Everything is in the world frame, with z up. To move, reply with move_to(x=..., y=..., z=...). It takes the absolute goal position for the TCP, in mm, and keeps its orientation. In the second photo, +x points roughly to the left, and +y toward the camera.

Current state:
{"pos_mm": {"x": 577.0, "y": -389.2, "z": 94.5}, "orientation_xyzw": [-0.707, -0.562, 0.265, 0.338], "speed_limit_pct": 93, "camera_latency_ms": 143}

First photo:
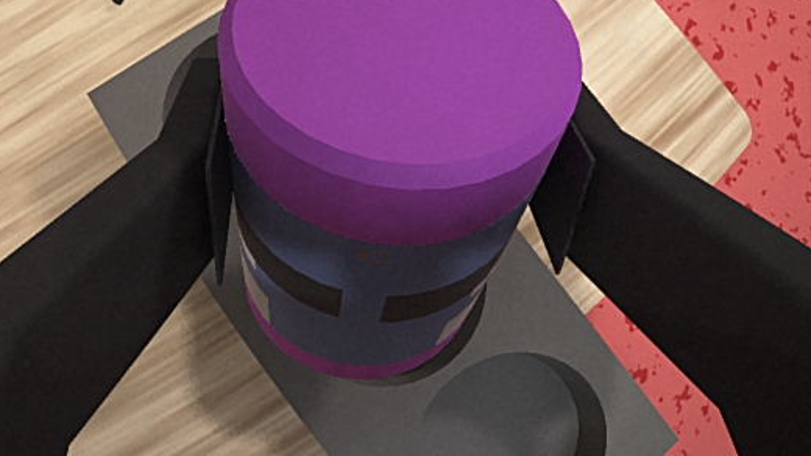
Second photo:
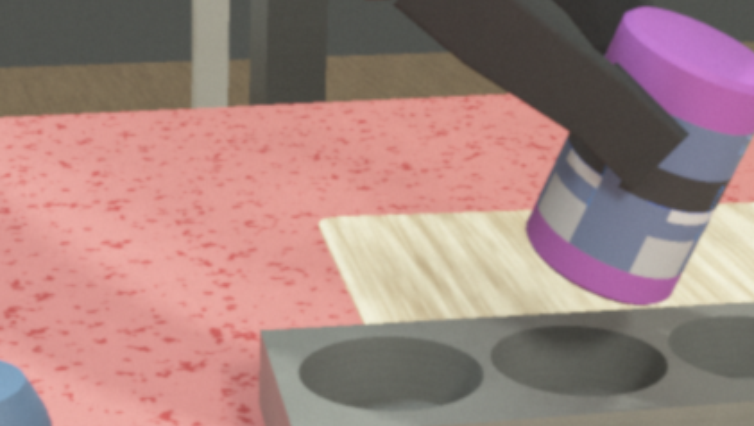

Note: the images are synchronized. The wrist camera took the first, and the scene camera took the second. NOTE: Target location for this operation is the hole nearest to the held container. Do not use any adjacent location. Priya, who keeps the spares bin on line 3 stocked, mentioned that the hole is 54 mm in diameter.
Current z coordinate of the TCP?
94.5
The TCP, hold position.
move_to(x=577.0, y=-389.2, z=94.5)
